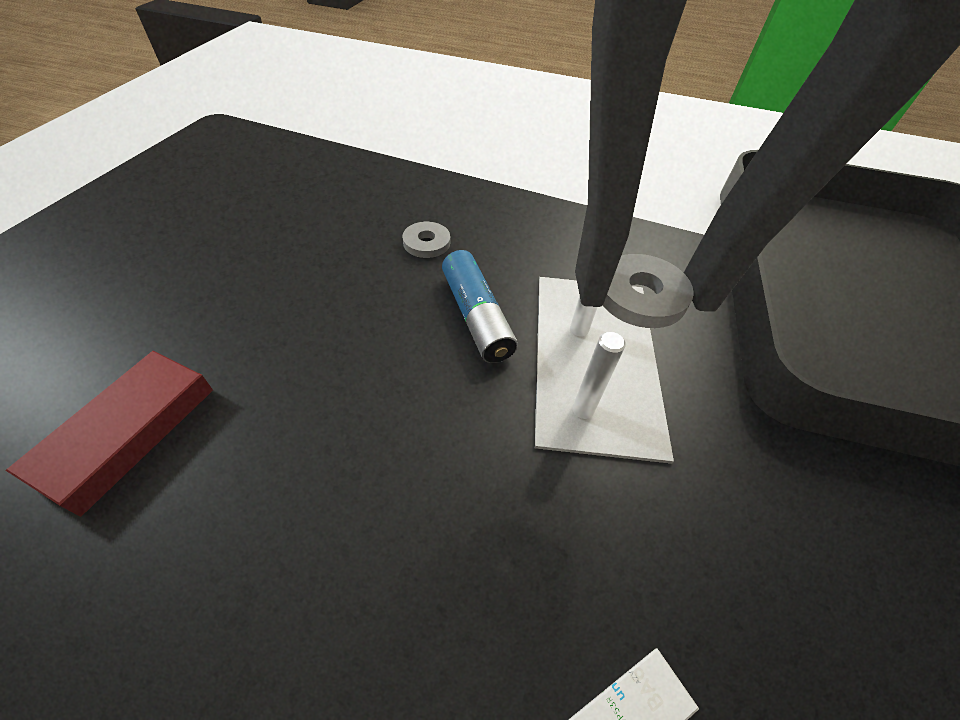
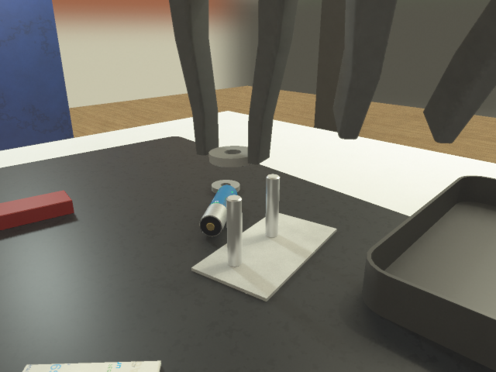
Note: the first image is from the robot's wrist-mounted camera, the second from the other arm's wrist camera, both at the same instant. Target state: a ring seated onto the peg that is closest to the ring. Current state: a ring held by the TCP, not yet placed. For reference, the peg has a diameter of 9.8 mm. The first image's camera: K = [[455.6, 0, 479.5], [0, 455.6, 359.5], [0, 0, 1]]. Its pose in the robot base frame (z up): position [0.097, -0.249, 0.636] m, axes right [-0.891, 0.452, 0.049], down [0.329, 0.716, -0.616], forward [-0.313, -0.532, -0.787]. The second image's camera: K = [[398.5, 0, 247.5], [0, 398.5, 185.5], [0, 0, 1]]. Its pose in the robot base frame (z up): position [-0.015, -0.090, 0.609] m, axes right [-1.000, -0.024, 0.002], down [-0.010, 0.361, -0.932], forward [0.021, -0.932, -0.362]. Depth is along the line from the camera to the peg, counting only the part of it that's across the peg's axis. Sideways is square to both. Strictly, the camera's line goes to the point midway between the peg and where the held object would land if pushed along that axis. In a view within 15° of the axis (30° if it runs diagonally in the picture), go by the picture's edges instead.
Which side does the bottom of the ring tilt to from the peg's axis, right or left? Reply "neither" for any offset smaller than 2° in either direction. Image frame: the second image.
neither
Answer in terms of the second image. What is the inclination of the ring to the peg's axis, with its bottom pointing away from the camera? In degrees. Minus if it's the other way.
-1
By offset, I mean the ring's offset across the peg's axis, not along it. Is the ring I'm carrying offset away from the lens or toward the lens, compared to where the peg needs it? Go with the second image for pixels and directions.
It's offset toward the lens.
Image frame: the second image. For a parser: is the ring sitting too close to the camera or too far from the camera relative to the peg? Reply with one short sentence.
It is too close to the camera.
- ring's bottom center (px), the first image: (641, 295)
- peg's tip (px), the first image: (612, 340)
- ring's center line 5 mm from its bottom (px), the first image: (646, 283)
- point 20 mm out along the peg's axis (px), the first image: (629, 301)
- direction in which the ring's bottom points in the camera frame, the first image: [-0.03, 0.62, 0.79]
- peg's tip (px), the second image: (234, 197)
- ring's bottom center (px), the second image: (232, 160)
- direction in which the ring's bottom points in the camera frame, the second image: [0.01, 0.94, 0.35]
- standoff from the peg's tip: 25.4 mm
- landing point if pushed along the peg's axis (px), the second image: (233, 199)
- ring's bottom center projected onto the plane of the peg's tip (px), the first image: (617, 347)
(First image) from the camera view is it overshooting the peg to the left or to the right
to the right
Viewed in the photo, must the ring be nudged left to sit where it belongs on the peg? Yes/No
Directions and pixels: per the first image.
Yes
